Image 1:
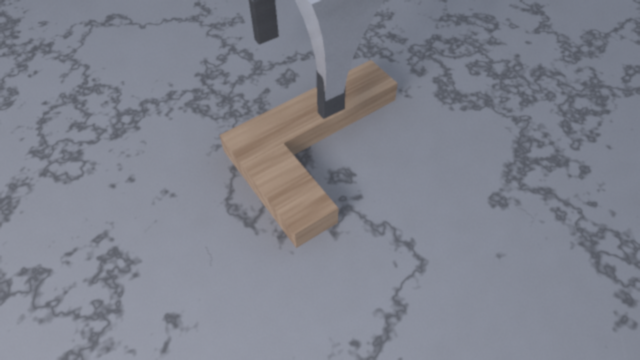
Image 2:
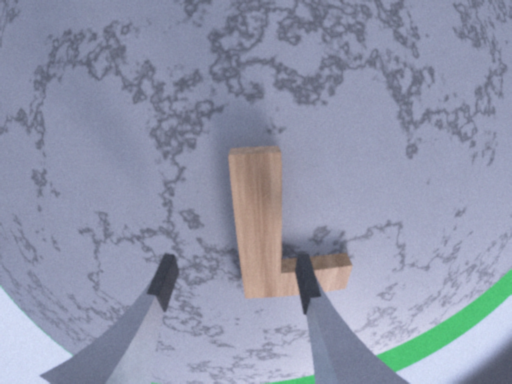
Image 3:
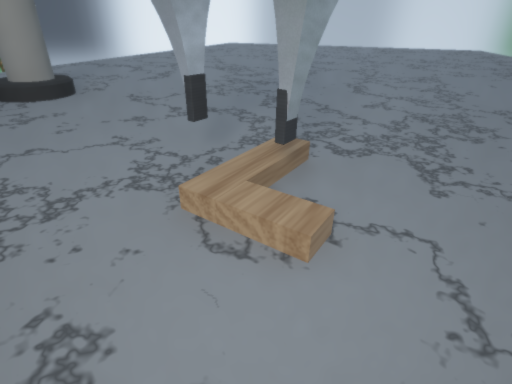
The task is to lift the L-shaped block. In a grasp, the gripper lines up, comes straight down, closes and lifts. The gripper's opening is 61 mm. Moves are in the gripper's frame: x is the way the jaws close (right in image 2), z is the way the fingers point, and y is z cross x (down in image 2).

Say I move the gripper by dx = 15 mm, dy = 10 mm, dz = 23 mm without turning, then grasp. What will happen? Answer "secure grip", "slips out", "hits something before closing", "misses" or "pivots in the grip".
secure grip

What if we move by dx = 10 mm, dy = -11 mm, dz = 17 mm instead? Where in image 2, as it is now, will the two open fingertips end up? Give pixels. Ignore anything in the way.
(199, 227) and (311, 226)

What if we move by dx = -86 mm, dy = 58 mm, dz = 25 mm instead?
(110, 284) and (172, 292)

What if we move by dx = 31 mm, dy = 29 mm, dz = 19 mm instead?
(240, 275) and (331, 271)
